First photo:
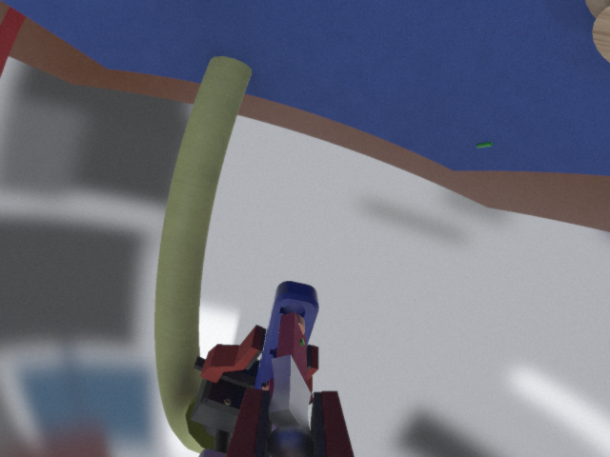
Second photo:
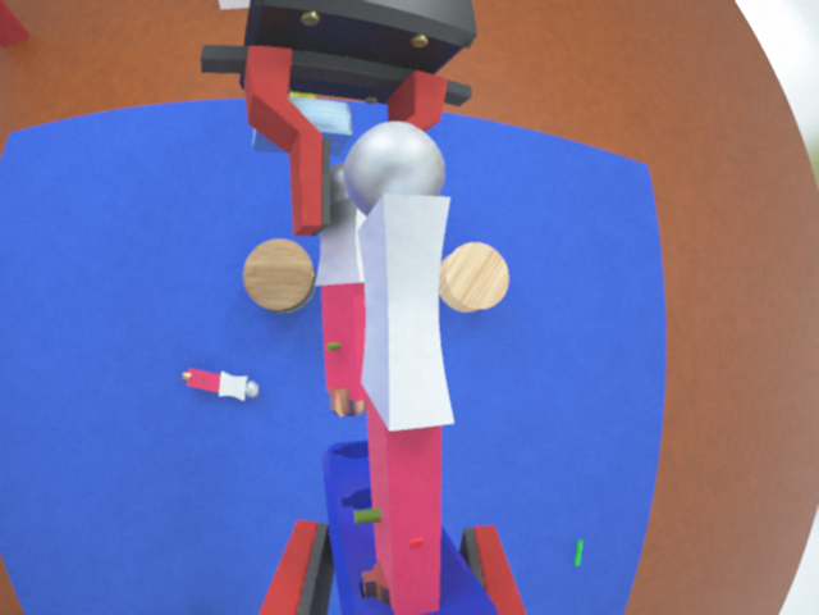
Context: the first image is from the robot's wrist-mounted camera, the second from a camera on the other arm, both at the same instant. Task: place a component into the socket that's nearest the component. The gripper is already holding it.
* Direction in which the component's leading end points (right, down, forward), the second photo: [0.03, 1.00, 0.04]
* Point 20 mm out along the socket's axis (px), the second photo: (353, 387)

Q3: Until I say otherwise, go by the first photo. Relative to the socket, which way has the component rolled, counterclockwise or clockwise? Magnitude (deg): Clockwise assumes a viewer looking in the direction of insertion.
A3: 33° counterclockwise

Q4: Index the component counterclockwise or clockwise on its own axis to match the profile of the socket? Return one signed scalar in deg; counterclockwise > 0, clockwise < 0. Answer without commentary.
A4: -33
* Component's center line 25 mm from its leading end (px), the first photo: (292, 354)
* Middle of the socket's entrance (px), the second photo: (357, 450)

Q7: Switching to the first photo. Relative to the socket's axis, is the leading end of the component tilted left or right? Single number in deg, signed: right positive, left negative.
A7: 0
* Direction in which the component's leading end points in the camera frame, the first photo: [-0.02, -0.26, 0.96]
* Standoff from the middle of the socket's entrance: 11.5 mm
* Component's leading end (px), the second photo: (351, 412)
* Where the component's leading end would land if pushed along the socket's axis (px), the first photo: (294, 307)
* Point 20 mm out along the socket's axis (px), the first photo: (293, 336)
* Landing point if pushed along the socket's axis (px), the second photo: (354, 446)
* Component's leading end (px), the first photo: (293, 320)

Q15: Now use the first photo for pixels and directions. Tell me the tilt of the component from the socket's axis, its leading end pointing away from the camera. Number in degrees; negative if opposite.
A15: 0
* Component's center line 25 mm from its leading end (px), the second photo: (347, 329)
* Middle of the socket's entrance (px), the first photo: (294, 312)

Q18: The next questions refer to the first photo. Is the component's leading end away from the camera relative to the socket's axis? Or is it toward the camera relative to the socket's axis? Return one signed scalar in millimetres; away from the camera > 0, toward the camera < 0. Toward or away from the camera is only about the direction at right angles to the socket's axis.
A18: -3.2

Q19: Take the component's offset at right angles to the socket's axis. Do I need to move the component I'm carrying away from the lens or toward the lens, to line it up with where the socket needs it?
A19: I need to move it away from the lens.
